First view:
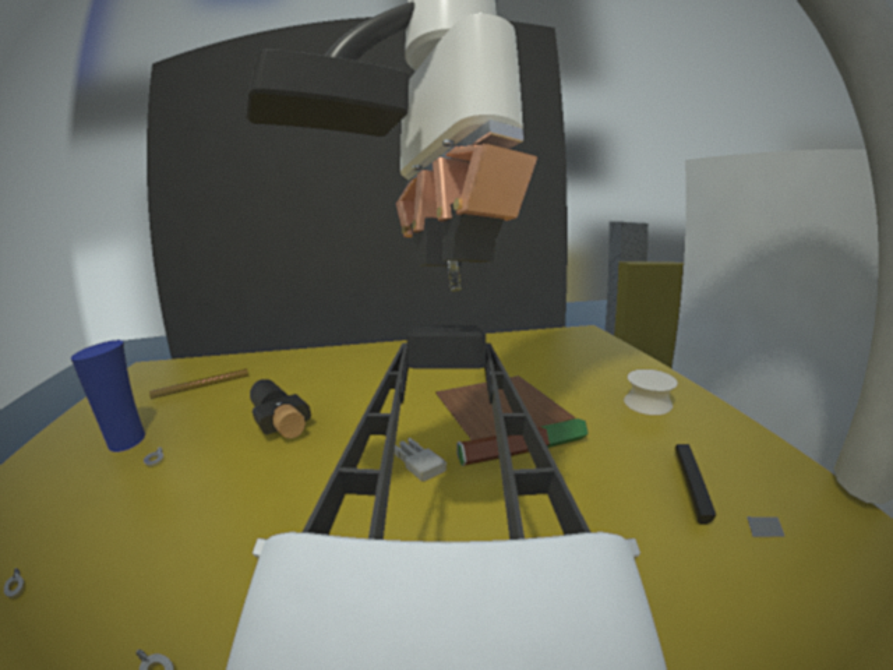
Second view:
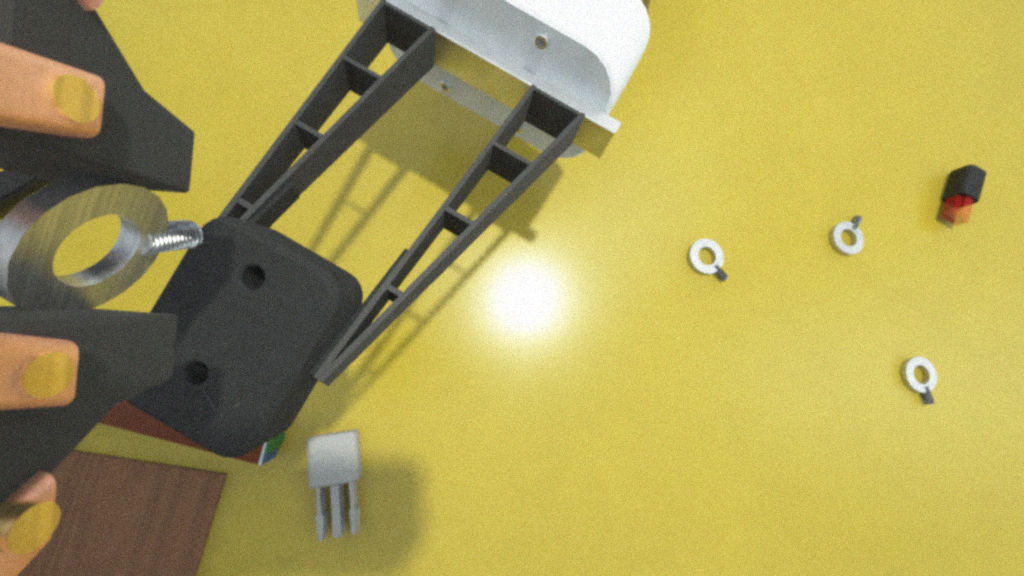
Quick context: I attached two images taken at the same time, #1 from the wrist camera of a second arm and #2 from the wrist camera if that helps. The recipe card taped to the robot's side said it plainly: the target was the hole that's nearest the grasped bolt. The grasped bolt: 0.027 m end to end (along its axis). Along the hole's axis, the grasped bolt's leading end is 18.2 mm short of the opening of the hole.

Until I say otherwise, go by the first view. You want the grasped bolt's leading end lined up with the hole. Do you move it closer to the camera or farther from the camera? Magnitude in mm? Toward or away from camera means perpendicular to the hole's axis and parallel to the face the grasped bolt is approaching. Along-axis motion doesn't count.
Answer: farther, 6.2 mm
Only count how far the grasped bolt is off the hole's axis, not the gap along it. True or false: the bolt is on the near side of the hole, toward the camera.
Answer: True
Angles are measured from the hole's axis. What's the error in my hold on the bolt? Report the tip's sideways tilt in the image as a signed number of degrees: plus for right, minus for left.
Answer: 6°
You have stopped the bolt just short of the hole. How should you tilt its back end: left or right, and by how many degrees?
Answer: Right, 6°
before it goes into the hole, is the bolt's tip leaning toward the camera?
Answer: yes
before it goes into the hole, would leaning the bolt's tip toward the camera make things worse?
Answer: yes
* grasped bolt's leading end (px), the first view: [455, 290]
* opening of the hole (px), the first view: [449, 330]
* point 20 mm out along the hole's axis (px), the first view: [449, 286]
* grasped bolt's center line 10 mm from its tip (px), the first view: [453, 268]
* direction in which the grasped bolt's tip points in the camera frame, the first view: [0.10, 0.99, -0.13]
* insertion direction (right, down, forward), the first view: [0.00, 1.00, 0.10]
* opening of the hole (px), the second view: [251, 277]
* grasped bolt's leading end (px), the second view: [190, 233]
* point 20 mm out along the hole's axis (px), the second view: [176, 271]
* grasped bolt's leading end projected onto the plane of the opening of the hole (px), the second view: [255, 246]
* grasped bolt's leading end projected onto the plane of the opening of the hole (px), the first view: [455, 332]
